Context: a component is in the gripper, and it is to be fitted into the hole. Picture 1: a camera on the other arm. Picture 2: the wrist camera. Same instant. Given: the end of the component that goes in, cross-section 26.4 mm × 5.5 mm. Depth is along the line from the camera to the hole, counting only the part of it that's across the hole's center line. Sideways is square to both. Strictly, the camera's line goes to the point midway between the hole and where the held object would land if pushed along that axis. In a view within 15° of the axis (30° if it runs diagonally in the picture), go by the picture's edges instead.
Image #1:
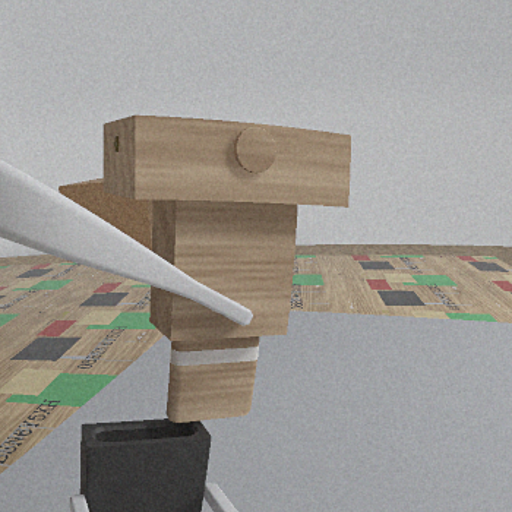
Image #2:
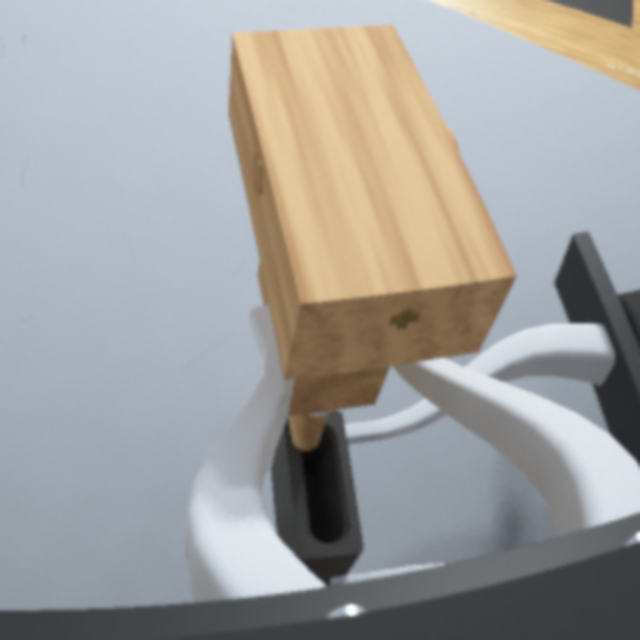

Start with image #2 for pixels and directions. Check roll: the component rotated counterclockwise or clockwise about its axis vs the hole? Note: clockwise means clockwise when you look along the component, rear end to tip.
counterclockwise

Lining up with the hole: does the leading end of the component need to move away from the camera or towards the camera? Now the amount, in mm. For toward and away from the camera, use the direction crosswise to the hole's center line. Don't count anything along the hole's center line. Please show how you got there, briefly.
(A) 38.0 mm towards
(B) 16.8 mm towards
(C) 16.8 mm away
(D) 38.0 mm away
Image #2: tip at (297, 401), hole at (322, 481)
Image #1: tip at (209, 415), hole at (145, 431)
Let g be the gap along the axis, d the offset away from image #2's camera, and s the offset to the right in image #2
s ≈ -10.9 mm
In image #2 it looks 15.2 mm out along the axis: 0.42 g + 0.91 d + 0.07 s = 15.2
In image #1 it looks 5.5 mm out along the axis: 0.89 g - 0.06 d - 0.46 s = 5.5
Solving: g = 1.7 mm, d = 16.8 mm
Answer: B

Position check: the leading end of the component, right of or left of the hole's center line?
left

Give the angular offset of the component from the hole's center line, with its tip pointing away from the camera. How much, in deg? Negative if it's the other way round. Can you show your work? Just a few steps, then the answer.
Tip at (297, 401)
50 mm back along its center line: (331, 262)
If it were straight, that would be at (330, 264)
The difference has a component of 2.2 px away from the camera
At about 4.39 px/mm, that's 2.2 / 4.39 = 0.5 mm
Its rear end leans asin(0.5 / 50) = 1° that way, so its tip points towards the camera
Answer: -1
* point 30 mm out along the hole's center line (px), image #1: (151, 326)
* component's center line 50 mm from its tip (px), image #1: (223, 240)
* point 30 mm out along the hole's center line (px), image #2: (347, 418)
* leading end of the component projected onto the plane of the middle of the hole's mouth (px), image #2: (296, 404)
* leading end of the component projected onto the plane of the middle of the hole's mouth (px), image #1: (208, 420)
